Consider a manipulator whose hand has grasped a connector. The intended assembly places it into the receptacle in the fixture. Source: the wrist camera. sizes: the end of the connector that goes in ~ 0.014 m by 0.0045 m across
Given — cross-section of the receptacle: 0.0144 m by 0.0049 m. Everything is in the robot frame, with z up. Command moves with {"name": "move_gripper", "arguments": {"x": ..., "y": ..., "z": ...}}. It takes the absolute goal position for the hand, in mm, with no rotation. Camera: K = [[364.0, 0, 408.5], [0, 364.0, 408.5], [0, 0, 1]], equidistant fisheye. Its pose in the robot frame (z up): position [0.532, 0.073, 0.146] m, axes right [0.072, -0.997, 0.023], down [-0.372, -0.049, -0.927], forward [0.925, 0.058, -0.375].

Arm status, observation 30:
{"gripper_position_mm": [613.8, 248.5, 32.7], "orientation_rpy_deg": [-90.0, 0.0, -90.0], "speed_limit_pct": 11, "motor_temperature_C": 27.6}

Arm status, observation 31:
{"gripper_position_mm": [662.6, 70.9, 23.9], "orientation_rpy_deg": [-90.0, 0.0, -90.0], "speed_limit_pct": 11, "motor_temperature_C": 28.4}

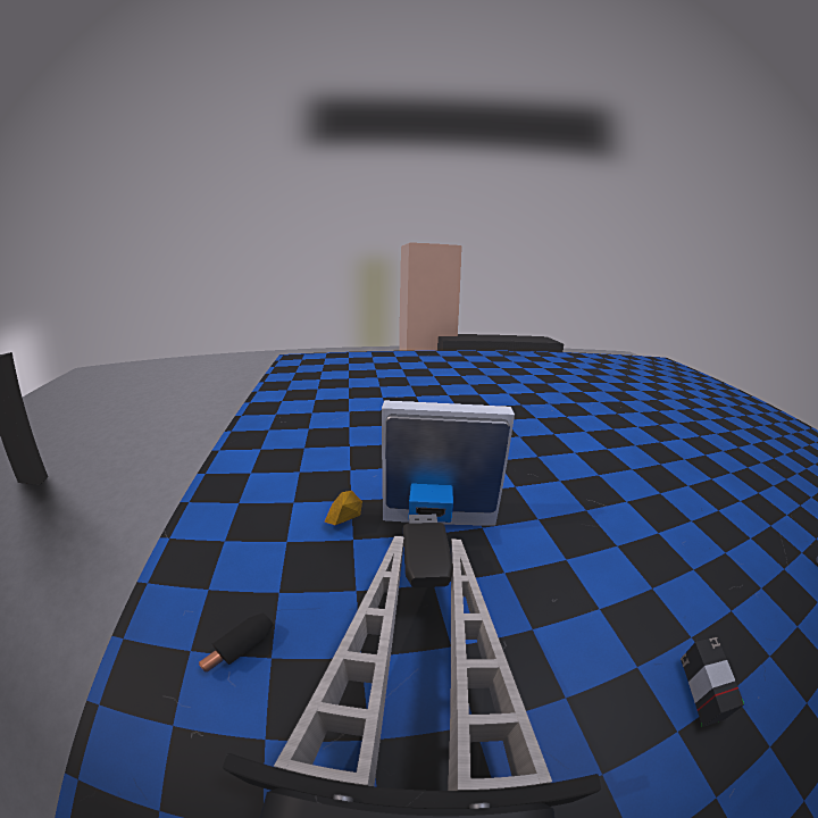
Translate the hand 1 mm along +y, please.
{"name": "move_gripper", "arguments": {"x": 662.6, "y": 71.9, "z": 23.9}}
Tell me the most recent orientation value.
[-90.0, 0.0, -90.0]
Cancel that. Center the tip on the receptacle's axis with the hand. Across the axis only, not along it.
{"name": "move_gripper", "arguments": {"x": 662.6, "y": 66.7, "z": 24.0}}
